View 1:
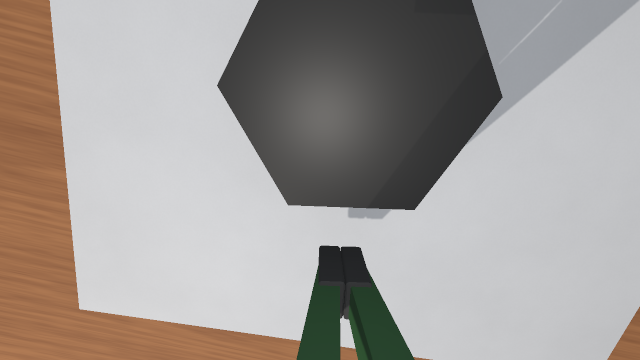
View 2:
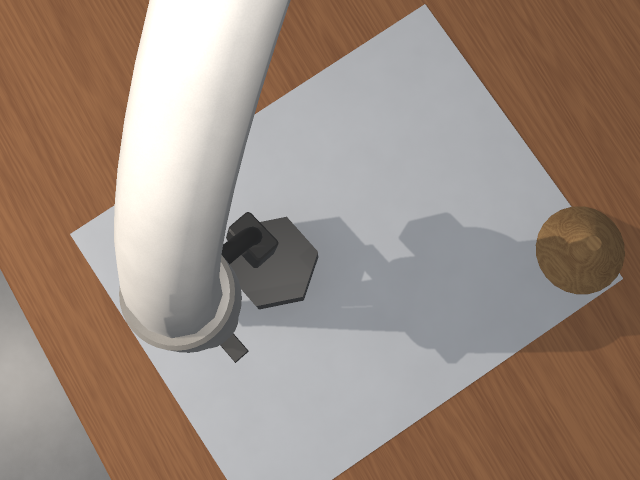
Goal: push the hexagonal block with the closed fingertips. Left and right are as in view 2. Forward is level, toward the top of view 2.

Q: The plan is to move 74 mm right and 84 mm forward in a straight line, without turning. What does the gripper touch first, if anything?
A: The hexagonal block
